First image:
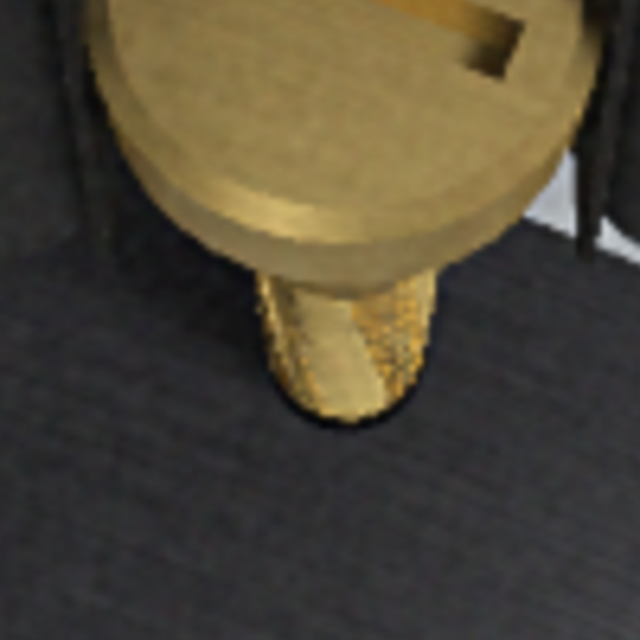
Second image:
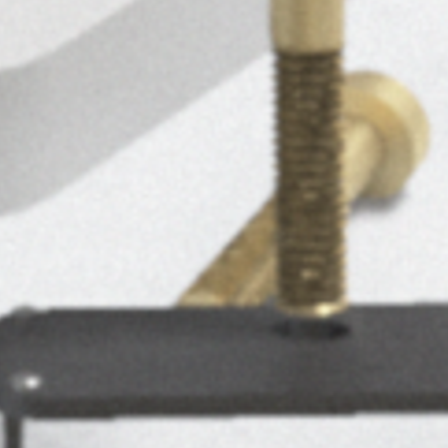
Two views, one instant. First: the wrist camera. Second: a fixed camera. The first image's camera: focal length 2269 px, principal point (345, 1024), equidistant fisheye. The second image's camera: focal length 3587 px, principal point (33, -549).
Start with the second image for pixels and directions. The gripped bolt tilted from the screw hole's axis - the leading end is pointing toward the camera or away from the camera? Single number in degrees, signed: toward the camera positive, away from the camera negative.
0
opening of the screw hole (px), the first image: (345, 353)
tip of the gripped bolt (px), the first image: (345, 343)
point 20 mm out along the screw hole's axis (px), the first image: (345, 295)
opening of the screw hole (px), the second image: (311, 330)
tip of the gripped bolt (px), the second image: (311, 305)
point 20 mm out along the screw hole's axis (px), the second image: (309, 198)
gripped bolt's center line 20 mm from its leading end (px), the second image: (309, 173)
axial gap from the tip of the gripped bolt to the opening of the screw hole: 3.8 mm
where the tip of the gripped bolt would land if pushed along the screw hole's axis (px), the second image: (311, 330)
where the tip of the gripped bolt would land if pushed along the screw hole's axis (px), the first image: (345, 353)
